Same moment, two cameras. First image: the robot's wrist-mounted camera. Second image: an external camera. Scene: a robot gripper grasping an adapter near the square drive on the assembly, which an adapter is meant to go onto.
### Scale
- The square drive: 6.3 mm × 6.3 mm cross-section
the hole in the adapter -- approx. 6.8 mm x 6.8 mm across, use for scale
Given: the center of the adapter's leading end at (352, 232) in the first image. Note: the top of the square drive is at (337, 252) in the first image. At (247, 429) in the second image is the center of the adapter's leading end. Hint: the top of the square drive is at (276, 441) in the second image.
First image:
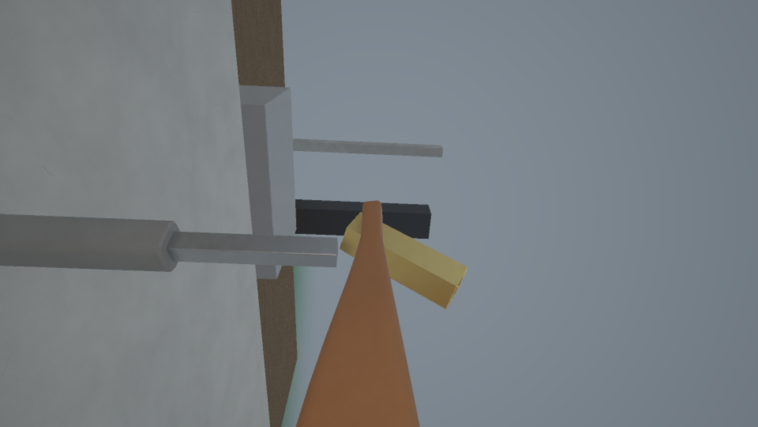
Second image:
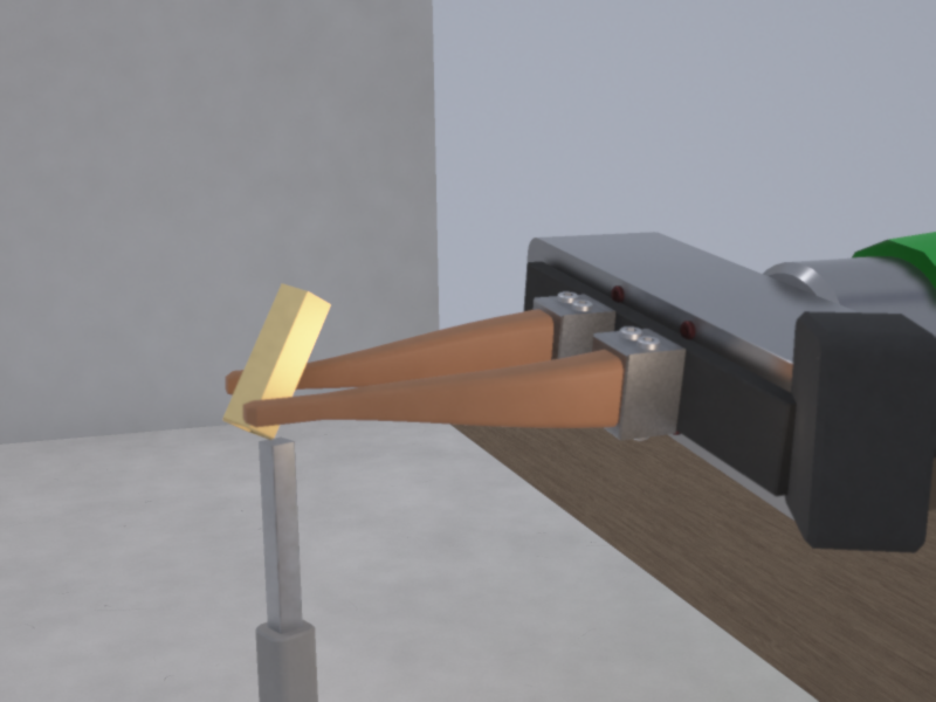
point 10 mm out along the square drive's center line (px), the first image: (372, 253)
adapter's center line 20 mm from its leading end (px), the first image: (411, 264)
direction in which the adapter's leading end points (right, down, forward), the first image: [-0.85, -0.43, 0.31]
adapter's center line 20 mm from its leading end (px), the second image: (281, 350)
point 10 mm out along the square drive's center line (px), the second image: (274, 400)
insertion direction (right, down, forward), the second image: [0.02, 0.99, 0.17]
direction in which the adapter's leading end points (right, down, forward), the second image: [-0.36, 0.91, -0.21]
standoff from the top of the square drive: 4.2 mm
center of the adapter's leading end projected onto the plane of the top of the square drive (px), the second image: (248, 447)
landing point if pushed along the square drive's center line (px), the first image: (339, 232)
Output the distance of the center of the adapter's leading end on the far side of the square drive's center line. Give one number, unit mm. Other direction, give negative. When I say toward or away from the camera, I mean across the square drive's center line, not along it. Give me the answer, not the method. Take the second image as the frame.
-3.8
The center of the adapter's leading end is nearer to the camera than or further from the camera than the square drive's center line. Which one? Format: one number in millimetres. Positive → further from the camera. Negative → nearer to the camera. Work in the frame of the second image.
-3.8
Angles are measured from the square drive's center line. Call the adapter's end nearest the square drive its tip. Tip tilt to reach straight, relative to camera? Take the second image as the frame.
18° away from the camera.
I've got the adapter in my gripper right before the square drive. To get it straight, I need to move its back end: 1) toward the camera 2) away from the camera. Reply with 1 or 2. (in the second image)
1
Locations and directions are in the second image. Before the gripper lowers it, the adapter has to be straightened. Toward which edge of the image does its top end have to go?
Left
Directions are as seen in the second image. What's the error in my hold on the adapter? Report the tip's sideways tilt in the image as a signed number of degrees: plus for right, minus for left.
-26°
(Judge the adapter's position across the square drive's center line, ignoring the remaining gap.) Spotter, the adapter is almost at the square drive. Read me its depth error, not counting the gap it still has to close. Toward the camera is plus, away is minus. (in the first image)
-4.6 mm
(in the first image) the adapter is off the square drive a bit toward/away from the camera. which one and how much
away, 4.6 mm
